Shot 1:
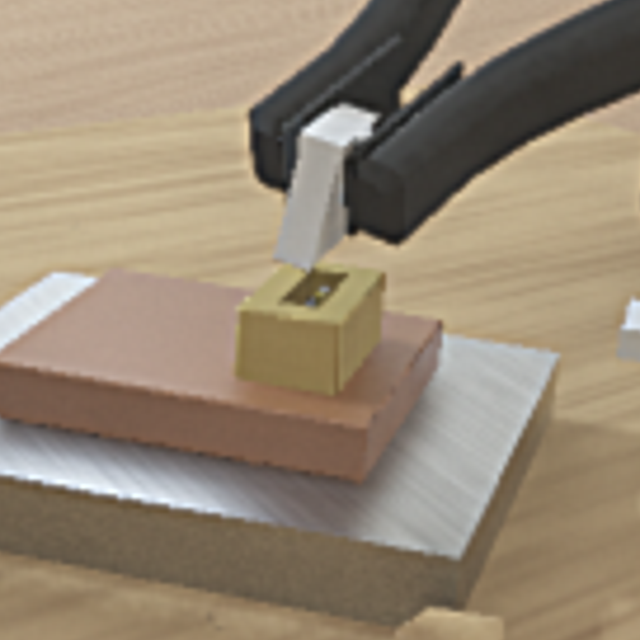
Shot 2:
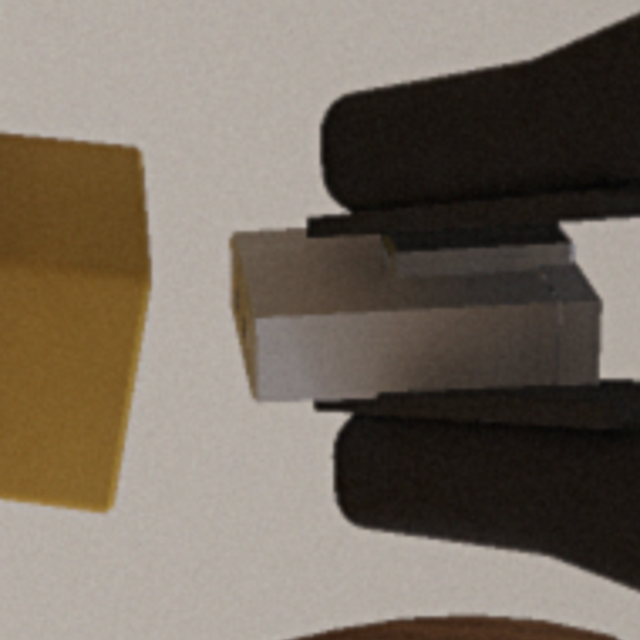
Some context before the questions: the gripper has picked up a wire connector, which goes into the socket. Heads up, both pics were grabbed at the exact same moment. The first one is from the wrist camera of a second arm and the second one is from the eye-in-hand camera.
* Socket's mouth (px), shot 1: (314, 287)
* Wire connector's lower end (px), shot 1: (308, 249)
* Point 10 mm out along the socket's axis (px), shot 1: (320, 215)
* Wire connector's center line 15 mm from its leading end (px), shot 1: (337, 141)
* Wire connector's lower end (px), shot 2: (240, 313)
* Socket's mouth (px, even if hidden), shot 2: (129, 320)
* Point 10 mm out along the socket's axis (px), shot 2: (313, 341)
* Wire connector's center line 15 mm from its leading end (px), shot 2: (521, 299)
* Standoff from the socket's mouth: 6 mm
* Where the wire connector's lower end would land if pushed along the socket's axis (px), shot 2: (127, 300)
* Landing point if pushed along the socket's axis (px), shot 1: (305, 295)

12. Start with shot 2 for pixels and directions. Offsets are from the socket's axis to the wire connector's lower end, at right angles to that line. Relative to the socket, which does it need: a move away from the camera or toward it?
toward

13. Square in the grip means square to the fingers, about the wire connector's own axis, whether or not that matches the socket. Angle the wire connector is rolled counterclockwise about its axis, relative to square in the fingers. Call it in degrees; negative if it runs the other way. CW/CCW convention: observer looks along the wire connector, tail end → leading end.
18.7

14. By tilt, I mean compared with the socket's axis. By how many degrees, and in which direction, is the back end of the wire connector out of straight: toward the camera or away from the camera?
2.4°, toward the camera

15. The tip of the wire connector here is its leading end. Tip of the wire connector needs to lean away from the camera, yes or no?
No

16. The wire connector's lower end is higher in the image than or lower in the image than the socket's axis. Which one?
Higher

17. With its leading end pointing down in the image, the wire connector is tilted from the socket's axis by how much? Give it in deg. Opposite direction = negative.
10.1

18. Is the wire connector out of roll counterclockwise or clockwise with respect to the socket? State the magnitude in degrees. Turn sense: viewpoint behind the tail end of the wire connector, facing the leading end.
Clockwise, 0.6°

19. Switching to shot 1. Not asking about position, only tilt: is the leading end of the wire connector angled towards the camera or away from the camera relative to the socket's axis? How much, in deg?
Away, 3.8°

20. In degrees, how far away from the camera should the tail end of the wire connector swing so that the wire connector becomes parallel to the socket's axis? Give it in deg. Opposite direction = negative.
3.8
